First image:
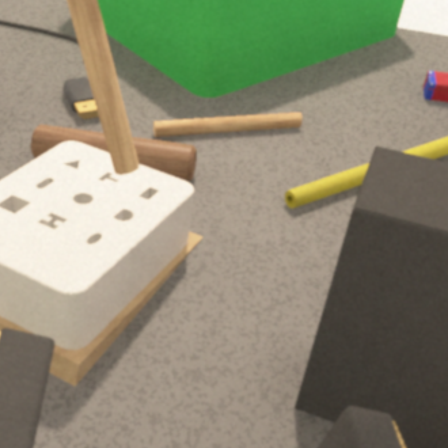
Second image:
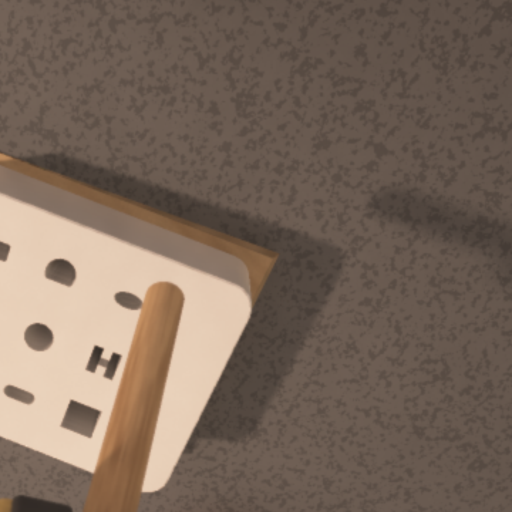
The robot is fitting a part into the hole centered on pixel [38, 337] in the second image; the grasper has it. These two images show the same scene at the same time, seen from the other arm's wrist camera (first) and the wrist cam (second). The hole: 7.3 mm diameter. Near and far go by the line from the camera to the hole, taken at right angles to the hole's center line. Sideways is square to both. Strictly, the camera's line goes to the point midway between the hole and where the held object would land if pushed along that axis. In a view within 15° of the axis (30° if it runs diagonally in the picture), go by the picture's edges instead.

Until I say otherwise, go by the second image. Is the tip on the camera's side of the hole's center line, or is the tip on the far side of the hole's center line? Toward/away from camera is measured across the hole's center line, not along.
Camera's side
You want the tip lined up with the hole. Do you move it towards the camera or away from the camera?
Away
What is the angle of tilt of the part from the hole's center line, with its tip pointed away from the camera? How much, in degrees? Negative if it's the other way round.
-17.5
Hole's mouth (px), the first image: x=83, y=198
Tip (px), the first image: x=126, y=169
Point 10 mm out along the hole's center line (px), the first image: x=82, y=173
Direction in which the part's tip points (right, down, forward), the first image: [0.21, 0.82, 0.53]
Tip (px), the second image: x=164, y=297
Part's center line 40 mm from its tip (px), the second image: x=122, y=463
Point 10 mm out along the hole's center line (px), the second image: x=29, y=353
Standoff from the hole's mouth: 33.0 mm
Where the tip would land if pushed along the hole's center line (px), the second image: x=175, y=249
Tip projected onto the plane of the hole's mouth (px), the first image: x=123, y=263
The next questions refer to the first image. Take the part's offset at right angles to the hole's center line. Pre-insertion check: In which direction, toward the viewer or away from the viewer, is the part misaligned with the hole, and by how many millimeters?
Toward the viewer, 35.9 mm
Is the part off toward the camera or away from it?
toward
